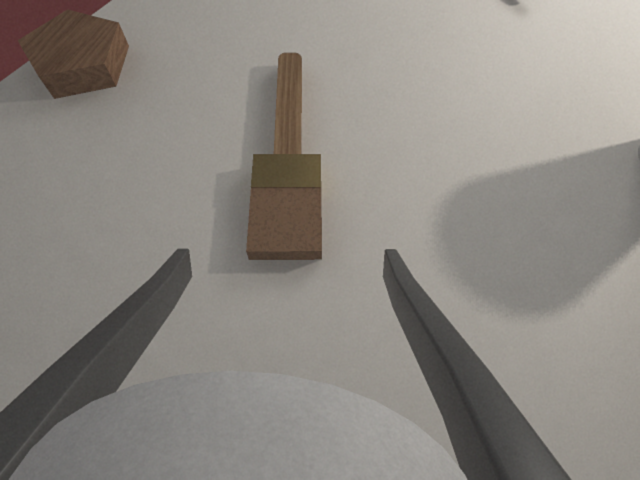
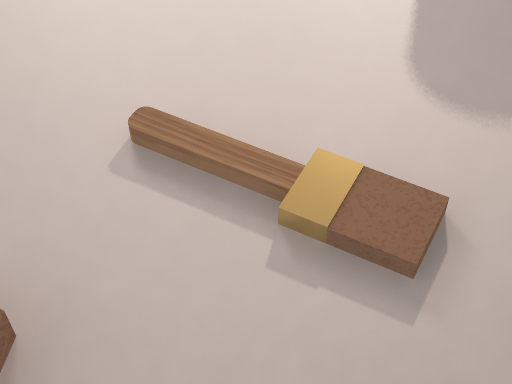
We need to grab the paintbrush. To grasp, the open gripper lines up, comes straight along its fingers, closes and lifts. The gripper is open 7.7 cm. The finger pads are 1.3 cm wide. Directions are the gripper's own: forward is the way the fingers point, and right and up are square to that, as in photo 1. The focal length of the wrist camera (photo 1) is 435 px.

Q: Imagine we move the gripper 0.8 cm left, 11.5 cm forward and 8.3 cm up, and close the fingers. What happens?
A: The fingers miss it, and close on air.

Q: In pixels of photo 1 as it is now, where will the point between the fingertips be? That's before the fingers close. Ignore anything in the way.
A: (282, 45)

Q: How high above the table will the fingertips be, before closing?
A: 7.3 cm

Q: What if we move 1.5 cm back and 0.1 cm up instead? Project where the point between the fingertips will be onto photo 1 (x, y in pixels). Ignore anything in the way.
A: (285, 280)

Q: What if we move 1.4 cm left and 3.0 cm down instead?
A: (257, 328)

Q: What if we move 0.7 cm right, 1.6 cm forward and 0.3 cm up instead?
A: (306, 240)

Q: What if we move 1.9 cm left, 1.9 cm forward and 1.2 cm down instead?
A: (248, 268)
